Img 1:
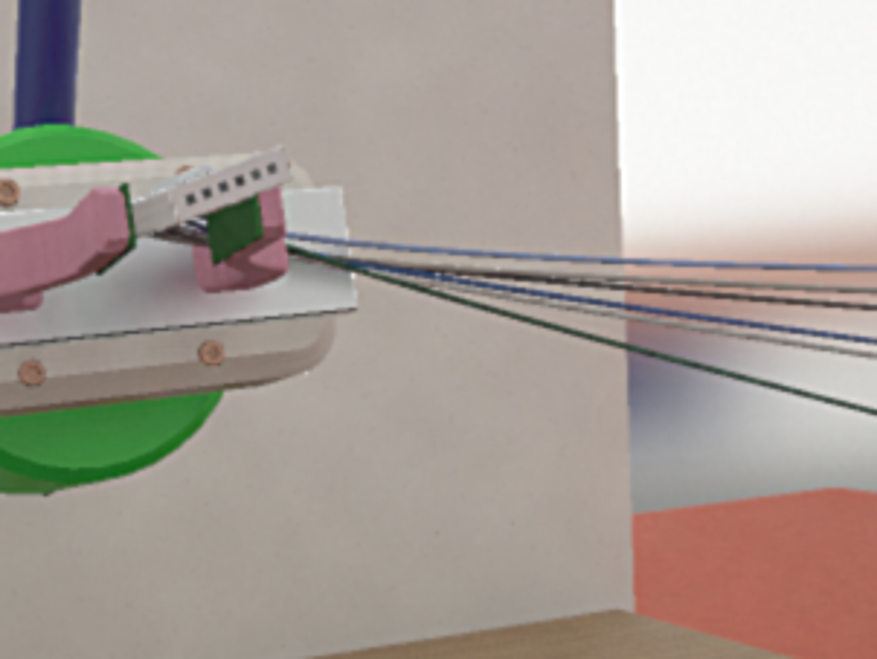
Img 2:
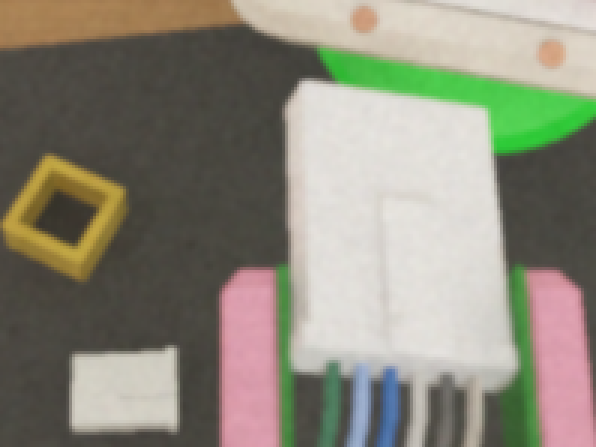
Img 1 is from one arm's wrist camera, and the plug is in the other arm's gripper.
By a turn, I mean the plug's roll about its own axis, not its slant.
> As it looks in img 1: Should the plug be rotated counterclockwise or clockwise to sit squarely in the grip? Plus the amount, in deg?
clockwise, 15.1 degrees
